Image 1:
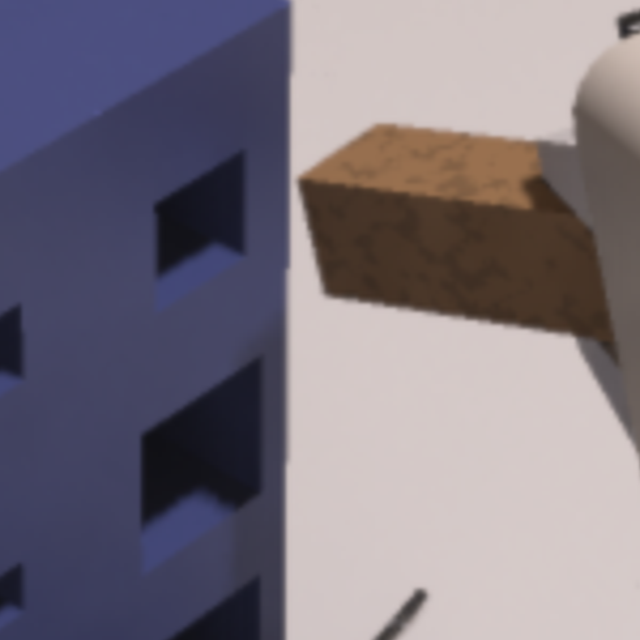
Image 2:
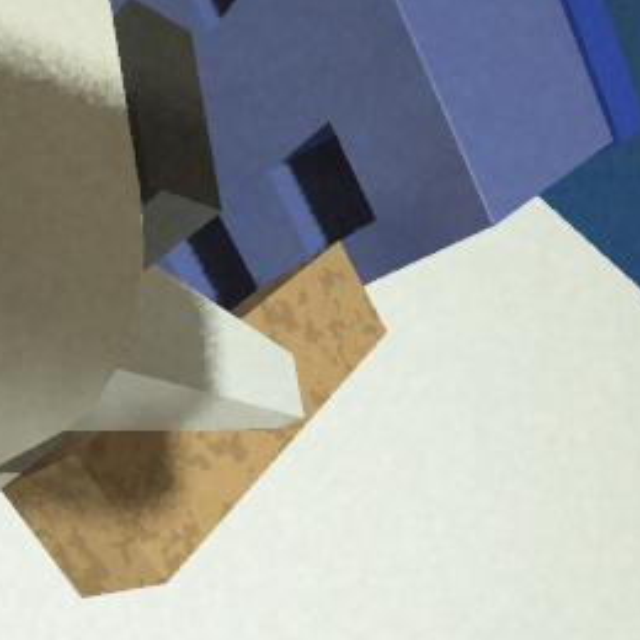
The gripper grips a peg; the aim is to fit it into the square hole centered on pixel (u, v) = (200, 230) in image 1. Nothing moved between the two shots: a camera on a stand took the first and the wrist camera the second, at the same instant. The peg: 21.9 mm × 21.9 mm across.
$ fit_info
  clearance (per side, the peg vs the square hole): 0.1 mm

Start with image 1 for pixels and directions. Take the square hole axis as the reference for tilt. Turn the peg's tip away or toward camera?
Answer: toward

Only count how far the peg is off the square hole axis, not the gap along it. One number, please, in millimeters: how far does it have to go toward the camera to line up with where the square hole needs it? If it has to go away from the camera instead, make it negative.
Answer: +15.7 mm

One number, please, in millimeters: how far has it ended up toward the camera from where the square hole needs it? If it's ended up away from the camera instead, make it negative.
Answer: -15.7 mm

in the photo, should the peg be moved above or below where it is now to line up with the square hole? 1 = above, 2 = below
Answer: 2

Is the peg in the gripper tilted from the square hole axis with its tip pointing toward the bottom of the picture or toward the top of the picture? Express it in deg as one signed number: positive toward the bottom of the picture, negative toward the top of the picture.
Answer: 14

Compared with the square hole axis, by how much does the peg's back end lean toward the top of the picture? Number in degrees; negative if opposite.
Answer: 14
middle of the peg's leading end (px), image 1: (350, 209)
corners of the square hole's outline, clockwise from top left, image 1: (154, 203), (245, 147), (245, 256), (156, 313)
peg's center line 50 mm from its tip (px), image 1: (591, 242)
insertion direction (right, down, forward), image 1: [-0.74, -0.39, 0.55]
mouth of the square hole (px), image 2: (319, 194)
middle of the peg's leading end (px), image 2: (322, 308)
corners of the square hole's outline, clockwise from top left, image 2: (267, 172), (329, 120), (376, 220), (311, 257)
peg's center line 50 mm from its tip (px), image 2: (205, 416)
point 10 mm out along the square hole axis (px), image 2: (289, 212)
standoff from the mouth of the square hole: 14.4 mm
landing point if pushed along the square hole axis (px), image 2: (362, 281)
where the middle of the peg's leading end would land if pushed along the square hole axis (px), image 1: (286, 176)
